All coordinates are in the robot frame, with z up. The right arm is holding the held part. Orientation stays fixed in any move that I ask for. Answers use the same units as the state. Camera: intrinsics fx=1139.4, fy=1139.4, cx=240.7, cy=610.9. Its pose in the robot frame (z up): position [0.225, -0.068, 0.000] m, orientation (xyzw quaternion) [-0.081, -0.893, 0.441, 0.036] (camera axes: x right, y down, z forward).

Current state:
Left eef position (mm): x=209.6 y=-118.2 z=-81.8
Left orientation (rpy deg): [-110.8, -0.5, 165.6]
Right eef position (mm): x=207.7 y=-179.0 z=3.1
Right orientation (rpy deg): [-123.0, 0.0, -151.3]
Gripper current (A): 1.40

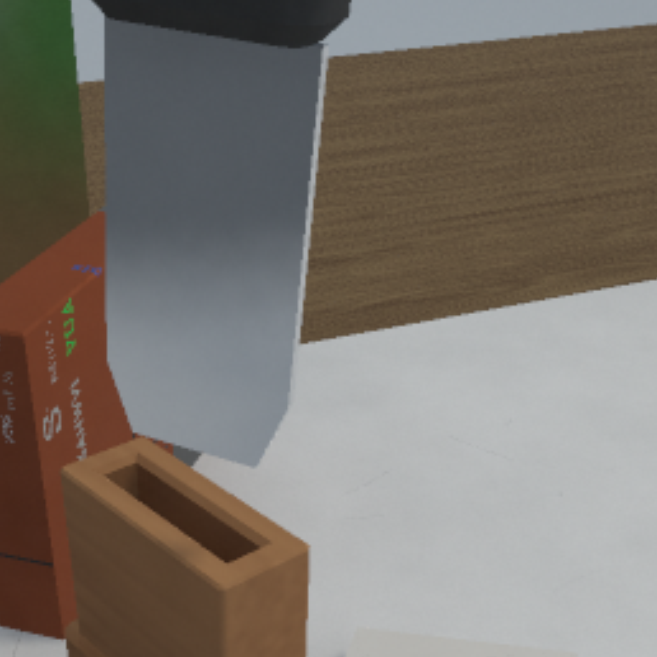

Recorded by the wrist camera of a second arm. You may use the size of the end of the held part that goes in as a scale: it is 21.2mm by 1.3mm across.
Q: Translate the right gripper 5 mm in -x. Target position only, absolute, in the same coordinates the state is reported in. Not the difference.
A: x=202.7 y=-179.0 z=3.1
